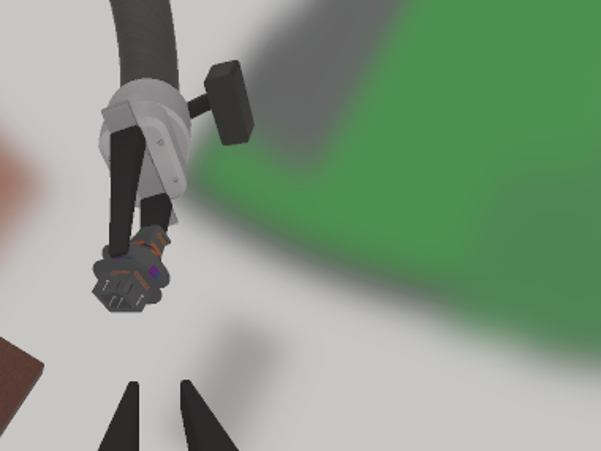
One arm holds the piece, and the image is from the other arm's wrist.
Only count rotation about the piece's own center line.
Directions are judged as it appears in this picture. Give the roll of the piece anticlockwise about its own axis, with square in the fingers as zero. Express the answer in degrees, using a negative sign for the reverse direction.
10
